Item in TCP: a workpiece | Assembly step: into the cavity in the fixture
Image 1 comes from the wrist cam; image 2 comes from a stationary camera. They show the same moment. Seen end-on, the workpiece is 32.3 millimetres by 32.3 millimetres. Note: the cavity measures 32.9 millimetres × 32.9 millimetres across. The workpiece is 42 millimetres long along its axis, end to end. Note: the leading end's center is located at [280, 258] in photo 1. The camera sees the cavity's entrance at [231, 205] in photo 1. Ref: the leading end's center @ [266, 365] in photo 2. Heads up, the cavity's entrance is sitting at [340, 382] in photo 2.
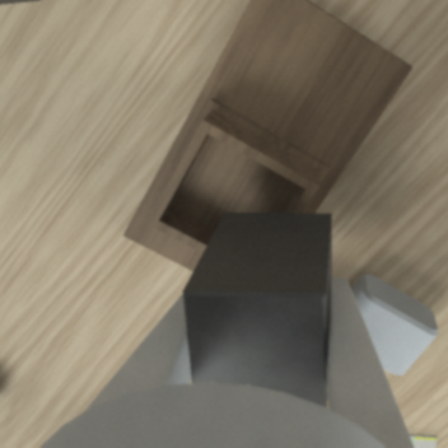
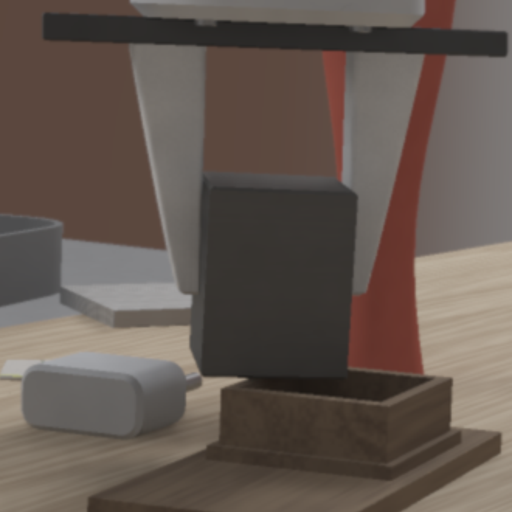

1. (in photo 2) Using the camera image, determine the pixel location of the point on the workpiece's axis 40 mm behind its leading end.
[275, 191]

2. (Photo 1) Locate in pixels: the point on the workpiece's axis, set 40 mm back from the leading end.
[258, 347]

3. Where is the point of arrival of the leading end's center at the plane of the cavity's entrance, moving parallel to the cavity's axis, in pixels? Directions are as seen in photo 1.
[280, 257]

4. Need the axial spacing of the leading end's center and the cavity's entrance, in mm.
0.7 mm

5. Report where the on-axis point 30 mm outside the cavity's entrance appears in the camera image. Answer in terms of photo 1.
[206, 259]

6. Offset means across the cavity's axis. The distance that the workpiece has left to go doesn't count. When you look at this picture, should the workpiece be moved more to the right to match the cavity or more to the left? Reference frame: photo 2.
right

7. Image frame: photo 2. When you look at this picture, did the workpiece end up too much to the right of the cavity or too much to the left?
left

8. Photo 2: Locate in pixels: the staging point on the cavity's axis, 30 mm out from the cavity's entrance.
[345, 248]

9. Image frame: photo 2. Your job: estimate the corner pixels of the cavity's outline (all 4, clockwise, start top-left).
[239, 387], [302, 364], [436, 378], [381, 402]

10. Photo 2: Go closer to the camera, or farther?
Closer.

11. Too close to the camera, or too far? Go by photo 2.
Too far.

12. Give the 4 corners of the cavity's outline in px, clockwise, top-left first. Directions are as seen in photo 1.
[207, 133], [305, 189], [252, 270], [158, 220]

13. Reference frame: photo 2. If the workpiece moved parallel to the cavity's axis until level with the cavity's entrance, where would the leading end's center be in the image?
[266, 368]

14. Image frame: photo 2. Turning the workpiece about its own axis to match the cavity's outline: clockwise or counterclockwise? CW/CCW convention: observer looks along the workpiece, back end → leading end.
Clockwise

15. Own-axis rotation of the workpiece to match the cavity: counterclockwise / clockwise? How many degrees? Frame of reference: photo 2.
Clockwise, 32°

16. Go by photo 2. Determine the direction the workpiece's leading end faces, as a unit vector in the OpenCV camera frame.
[-0.07, 0.99, 0.11]

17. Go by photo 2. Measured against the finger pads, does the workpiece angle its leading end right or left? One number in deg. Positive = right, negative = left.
-1

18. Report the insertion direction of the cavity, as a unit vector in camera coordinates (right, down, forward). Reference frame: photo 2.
[-0.05, 0.99, 0.09]

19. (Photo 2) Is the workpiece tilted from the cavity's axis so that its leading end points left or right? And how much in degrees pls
Left, 1°

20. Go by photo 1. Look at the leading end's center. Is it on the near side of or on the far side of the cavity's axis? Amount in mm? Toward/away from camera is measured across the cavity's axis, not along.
Far side, 12.6 mm
